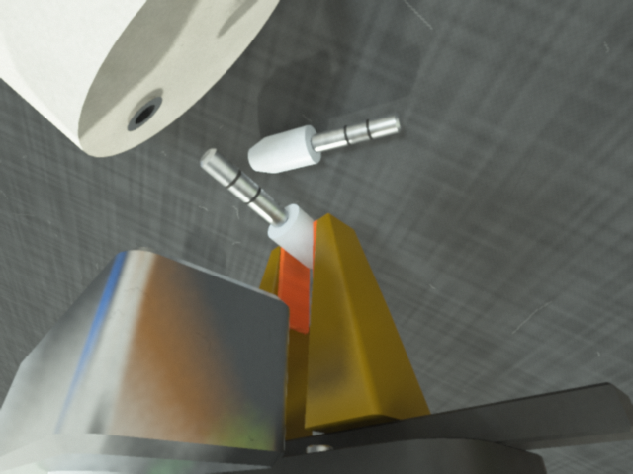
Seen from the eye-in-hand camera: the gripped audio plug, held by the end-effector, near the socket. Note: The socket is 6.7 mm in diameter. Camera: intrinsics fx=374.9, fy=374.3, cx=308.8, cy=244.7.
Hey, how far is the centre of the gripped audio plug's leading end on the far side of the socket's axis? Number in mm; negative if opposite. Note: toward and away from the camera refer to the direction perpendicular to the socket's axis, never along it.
3.9

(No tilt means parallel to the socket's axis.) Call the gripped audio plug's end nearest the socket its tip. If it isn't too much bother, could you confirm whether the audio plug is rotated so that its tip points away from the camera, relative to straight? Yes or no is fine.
No

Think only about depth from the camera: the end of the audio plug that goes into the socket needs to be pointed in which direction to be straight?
Away from the camera
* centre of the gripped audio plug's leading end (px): [205, 155]
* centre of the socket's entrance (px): [145, 114]
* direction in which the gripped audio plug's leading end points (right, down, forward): [-0.65, -0.55, -0.52]
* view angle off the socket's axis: 75 degrees
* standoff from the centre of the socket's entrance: 16.2 mm
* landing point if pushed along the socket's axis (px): [157, 108]
